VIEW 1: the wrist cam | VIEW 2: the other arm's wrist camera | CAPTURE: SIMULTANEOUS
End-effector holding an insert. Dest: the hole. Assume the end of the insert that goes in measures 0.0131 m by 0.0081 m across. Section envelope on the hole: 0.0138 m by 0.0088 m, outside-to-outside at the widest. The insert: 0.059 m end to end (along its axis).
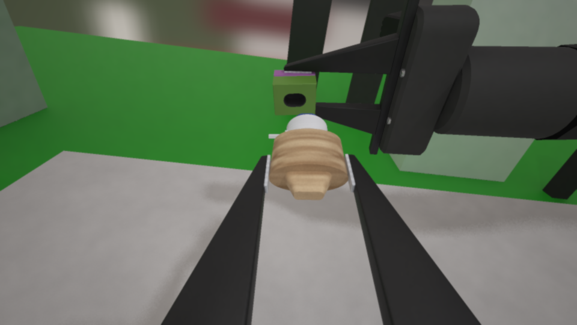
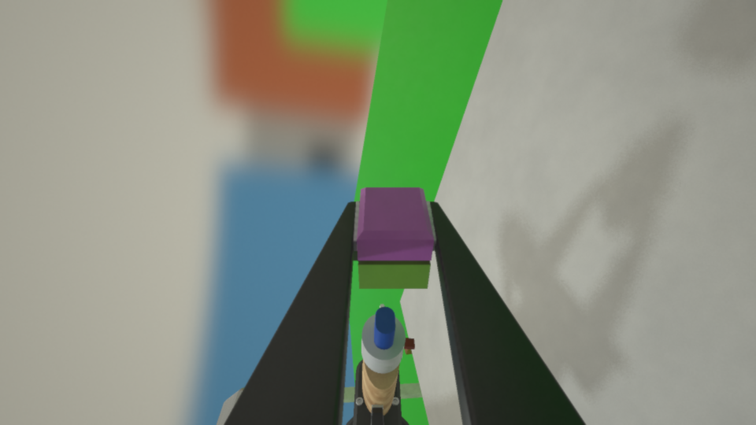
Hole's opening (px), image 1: (294, 100)
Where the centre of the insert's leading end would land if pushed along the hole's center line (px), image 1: (304, 97)
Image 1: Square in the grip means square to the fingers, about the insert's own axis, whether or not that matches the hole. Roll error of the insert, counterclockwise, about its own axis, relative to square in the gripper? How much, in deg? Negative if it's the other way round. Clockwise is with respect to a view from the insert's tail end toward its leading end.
0
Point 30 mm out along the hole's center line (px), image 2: (390, 311)
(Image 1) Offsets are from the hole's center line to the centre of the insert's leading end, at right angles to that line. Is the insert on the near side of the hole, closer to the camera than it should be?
Yes
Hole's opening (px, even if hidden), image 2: (391, 260)
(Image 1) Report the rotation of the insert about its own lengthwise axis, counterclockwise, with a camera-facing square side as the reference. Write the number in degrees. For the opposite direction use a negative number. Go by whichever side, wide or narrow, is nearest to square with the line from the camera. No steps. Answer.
-2
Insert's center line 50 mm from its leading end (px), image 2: (378, 379)
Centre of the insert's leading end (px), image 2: (385, 319)
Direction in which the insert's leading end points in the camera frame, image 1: [0.04, -0.64, 0.77]
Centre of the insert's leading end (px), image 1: (306, 119)
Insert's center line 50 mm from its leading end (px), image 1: (308, 179)
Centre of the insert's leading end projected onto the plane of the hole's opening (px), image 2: (386, 273)
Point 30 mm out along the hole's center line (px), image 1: (295, 126)
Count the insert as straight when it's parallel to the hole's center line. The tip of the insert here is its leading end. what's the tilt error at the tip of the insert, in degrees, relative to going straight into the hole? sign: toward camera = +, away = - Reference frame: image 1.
-3°
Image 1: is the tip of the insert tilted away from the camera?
yes
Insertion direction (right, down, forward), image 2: [0.00, -0.81, -0.59]
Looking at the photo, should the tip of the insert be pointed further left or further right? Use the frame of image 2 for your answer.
It should be pointed further left.
